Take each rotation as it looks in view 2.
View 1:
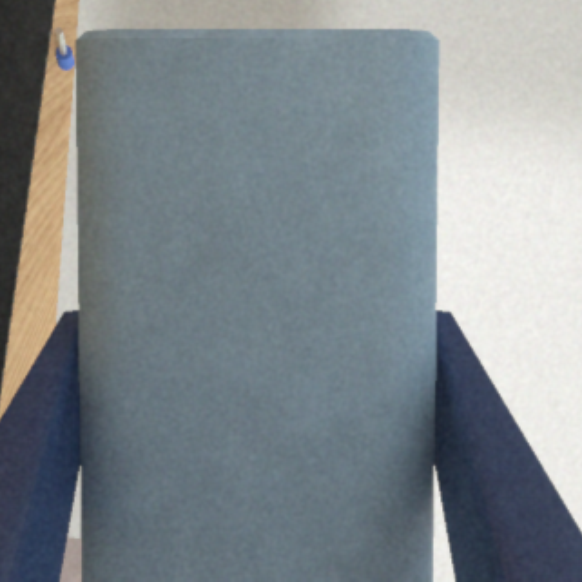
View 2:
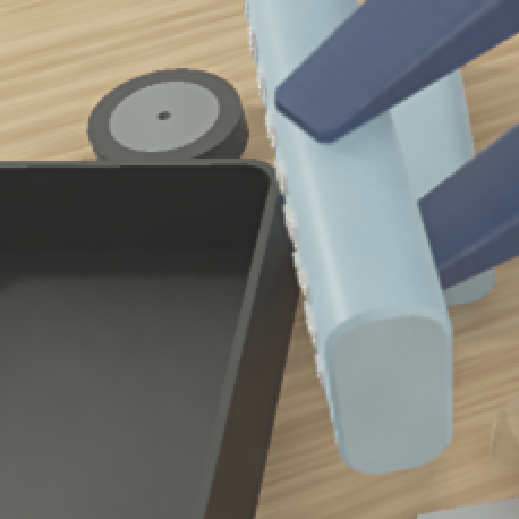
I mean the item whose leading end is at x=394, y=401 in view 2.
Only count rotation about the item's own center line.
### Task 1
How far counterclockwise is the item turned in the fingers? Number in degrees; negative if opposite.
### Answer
0
